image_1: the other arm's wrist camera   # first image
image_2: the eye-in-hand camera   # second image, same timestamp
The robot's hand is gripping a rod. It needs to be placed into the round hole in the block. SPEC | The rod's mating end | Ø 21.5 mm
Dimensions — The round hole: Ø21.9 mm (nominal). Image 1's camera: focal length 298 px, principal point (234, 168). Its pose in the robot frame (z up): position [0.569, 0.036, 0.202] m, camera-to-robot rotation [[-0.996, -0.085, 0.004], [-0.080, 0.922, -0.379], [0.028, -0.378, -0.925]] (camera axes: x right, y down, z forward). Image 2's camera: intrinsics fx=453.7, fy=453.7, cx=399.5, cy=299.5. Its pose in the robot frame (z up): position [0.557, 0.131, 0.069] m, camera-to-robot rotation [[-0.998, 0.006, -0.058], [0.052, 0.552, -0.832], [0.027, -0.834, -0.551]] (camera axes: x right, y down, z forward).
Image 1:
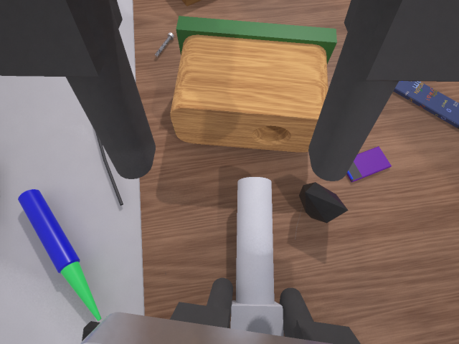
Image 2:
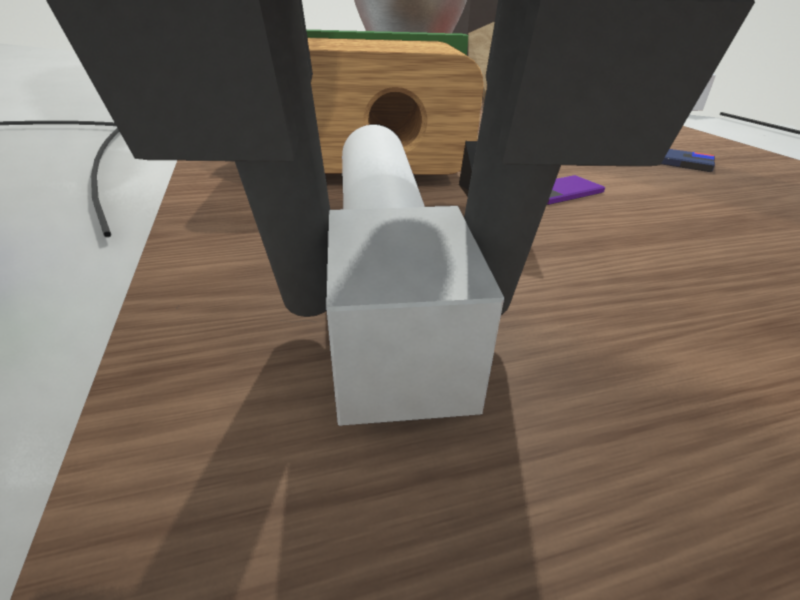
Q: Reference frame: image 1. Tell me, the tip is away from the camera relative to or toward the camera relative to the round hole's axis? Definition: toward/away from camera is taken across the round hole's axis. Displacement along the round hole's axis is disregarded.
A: away
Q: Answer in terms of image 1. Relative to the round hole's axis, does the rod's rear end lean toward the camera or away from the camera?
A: away
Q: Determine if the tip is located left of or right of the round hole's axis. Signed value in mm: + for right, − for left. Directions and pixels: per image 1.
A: -9.5
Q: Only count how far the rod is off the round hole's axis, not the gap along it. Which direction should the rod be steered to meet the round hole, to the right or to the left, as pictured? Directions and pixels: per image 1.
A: It should be steered to the right.
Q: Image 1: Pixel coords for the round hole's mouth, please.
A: (271, 136)
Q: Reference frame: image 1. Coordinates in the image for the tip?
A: (254, 182)
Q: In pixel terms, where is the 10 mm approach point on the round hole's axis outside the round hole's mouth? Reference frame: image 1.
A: (270, 149)
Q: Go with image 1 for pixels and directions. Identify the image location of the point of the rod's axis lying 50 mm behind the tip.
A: (254, 264)
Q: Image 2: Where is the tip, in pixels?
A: (373, 156)
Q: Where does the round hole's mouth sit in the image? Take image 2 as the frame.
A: (395, 122)
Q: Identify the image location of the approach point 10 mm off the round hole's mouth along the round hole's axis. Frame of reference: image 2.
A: (396, 128)
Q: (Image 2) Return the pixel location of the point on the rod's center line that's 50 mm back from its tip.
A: (385, 220)
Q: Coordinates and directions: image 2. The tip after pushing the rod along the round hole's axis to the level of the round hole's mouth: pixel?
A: (372, 134)
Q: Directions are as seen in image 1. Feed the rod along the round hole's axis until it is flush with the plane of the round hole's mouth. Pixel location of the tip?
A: (256, 138)
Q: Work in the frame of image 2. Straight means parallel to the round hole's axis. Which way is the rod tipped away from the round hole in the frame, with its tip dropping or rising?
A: rising
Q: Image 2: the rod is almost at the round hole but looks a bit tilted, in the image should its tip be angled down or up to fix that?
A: its tip should be angled down.
